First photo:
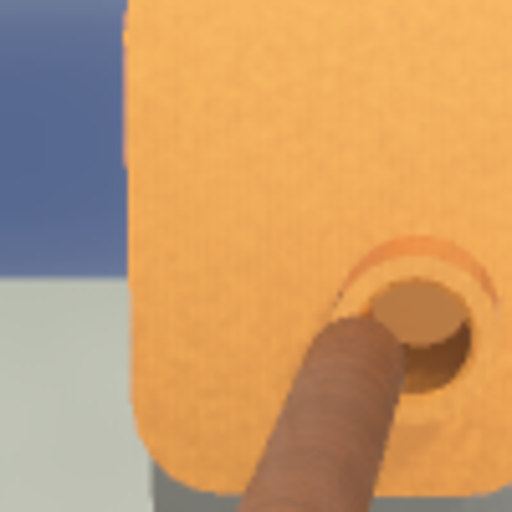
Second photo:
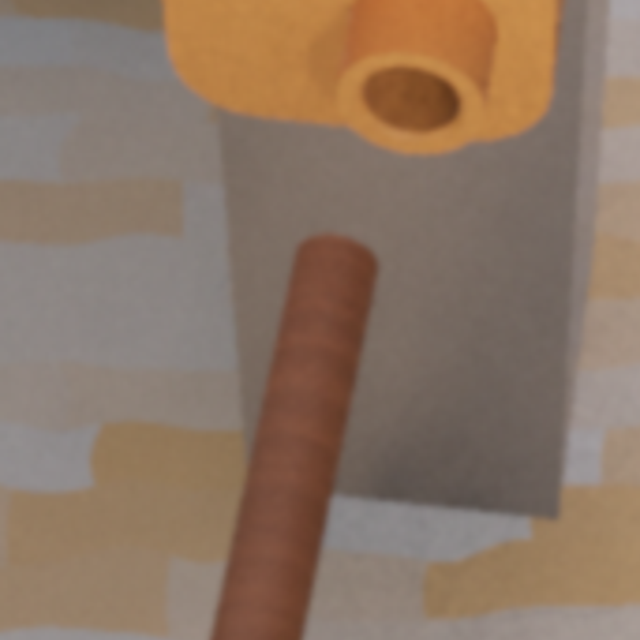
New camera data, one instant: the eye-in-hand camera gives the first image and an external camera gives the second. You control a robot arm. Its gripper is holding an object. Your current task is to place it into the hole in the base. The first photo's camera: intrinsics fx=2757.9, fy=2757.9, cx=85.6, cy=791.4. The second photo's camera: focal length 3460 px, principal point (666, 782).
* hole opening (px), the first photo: (414, 341)
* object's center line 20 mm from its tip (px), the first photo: (335, 424)
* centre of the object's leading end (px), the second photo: (337, 261)
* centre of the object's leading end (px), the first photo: (355, 365)

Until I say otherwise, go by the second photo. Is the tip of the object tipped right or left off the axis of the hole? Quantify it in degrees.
2° right

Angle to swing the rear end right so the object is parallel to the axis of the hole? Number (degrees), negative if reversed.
2
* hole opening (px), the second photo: (410, 104)
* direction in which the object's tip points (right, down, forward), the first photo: [0.16, -0.35, 0.92]
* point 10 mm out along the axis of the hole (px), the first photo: (411, 365)
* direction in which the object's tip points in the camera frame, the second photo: [0.12, -0.86, 0.50]

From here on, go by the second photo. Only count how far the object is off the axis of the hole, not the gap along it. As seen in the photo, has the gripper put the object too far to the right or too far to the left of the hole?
It has put it too far to the left.
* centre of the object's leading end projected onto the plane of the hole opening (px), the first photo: (367, 312)

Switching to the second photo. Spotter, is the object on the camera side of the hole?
Yes
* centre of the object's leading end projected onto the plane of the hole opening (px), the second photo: (368, 83)
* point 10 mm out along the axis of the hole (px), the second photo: (397, 185)
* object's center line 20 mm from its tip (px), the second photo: (299, 437)
